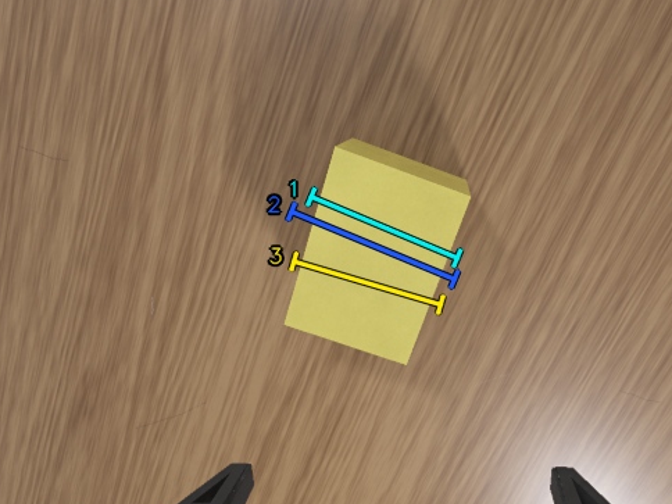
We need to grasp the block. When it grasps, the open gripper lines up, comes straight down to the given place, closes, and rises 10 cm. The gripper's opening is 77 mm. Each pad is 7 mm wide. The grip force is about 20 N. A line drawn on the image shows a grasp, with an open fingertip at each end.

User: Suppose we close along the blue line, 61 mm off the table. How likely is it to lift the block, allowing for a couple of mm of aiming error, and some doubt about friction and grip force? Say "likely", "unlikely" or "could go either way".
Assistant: unlikely
